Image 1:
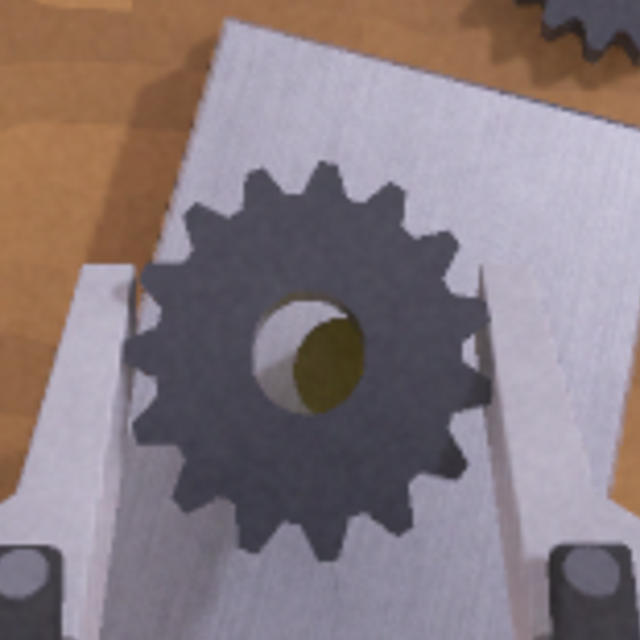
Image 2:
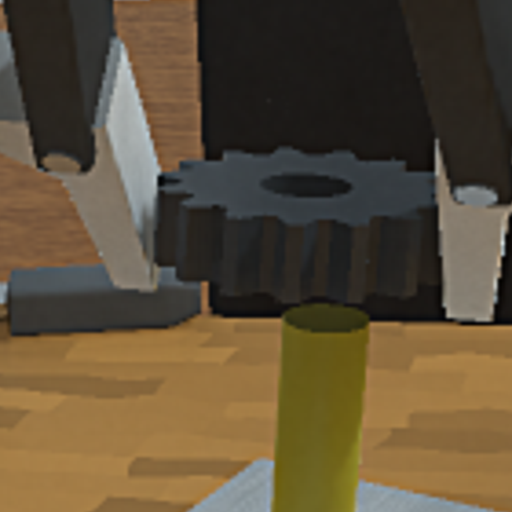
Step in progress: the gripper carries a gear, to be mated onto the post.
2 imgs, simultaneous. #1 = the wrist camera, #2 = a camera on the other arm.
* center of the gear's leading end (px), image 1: (308, 358)
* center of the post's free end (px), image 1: (343, 370)
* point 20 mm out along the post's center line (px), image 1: (347, 366)
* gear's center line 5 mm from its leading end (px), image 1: (308, 354)
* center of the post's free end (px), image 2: (326, 318)
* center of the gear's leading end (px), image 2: (300, 260)
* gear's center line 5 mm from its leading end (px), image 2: (303, 221)
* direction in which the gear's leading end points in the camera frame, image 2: [0.01, 0.92, 0.39]
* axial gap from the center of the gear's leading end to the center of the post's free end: 7.0 mm
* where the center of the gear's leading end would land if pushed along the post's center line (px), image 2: (297, 313)
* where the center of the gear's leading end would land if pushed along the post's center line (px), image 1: (307, 360)
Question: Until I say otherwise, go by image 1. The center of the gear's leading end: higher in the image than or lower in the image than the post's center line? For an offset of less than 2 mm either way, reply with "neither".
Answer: neither
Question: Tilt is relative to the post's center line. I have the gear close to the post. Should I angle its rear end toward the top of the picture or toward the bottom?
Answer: Bottom
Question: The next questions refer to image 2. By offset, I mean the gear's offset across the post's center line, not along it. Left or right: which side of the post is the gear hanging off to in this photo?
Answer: left
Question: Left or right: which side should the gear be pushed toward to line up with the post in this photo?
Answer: right
